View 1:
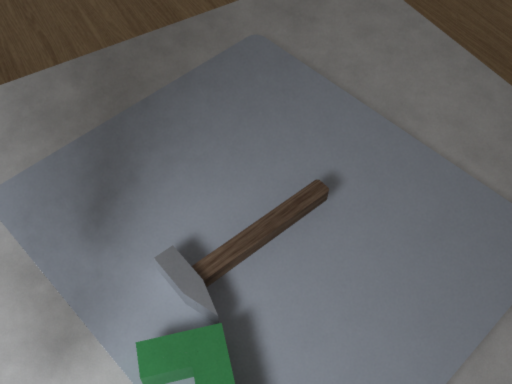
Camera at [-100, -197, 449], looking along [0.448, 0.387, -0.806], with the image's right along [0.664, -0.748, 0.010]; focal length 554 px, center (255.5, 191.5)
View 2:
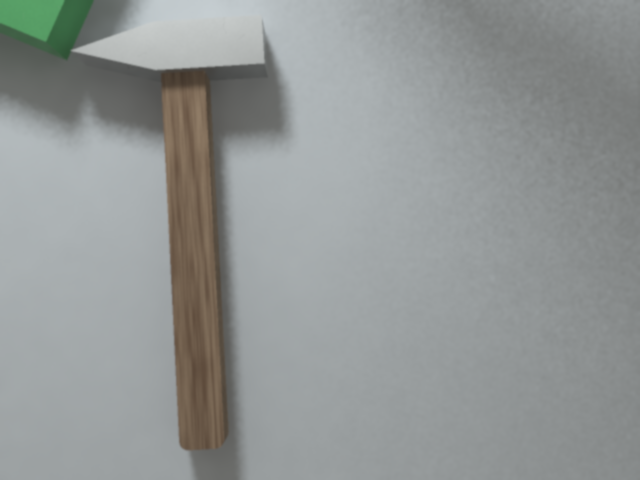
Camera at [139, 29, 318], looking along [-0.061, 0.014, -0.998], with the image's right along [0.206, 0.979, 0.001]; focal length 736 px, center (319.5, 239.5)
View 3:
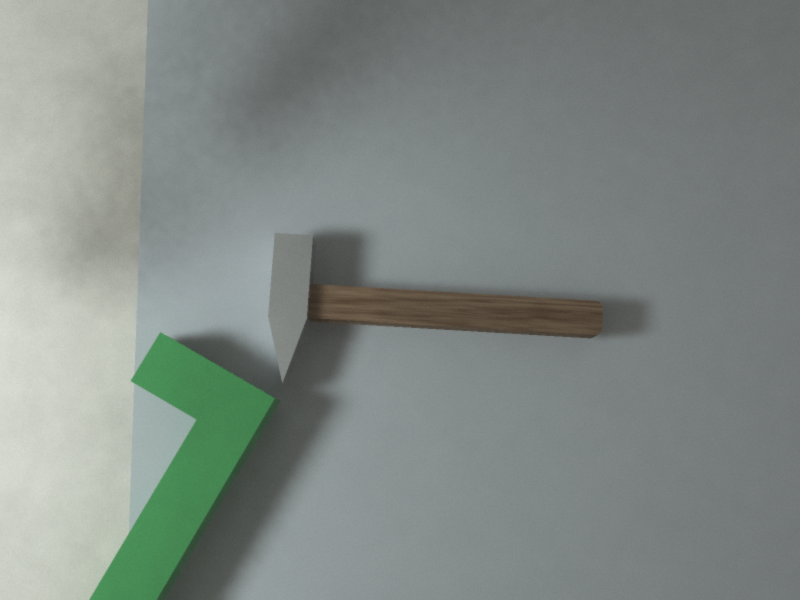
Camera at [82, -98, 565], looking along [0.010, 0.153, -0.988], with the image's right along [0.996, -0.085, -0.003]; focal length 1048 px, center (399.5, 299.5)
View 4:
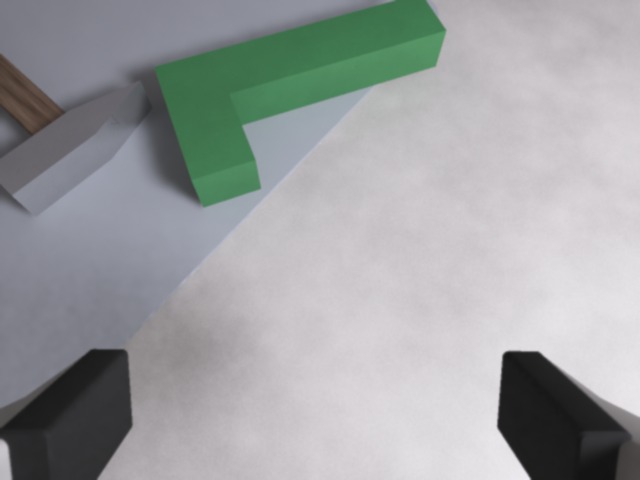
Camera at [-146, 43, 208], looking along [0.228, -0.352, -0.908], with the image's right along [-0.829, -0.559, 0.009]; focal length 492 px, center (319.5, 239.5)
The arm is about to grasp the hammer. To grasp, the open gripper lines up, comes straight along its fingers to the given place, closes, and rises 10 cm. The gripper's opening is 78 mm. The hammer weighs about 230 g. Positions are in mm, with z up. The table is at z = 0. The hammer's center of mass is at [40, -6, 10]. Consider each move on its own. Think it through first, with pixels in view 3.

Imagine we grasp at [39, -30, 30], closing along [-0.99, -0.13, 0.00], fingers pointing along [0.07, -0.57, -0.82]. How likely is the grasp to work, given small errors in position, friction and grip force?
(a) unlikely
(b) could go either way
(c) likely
Open fingertips: [234, 352] and [383, 320]
Their height above the table: 30 mm
Way in: clear.
Between the pads: nothing. They close 7 mm short of it.
Answer: a

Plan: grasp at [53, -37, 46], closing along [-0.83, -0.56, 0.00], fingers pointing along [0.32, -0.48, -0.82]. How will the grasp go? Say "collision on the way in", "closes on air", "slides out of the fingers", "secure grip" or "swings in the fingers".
Open fingertips: [273, 394] and [396, 297]
Their height above the table: 46 mm
Way in: clear.
Between the pads: nothing. They close 37 mm to the side of it.
Answer: closes on air

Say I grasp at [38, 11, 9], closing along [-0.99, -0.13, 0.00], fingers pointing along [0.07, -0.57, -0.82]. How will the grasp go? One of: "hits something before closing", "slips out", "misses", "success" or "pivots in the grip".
Open fingertips: [233, 282] and [374, 252]
Their height above the table: 9 mm
Way in: clear.
The fingers overlap it by 19 mm from their tips.
Width at the pads: 26 mm
Once gripped, the pads press on it head-on.
Weight: about 230 g
Center of mass: [310, 297]
The pads can hold that.
Answer: success
